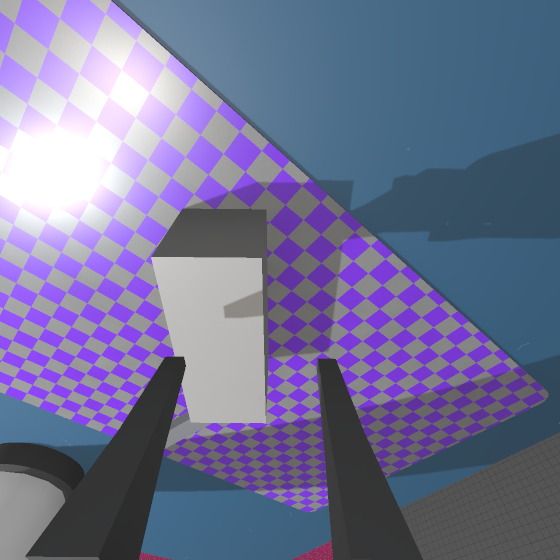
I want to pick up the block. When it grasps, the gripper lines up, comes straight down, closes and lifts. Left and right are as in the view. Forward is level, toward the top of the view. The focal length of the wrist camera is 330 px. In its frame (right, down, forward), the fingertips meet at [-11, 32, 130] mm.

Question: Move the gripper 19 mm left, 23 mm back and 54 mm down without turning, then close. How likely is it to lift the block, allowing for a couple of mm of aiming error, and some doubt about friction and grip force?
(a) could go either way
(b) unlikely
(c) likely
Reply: c

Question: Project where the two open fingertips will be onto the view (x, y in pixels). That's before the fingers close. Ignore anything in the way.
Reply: [180, 317] and [272, 318]

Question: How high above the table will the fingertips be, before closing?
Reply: 19 mm
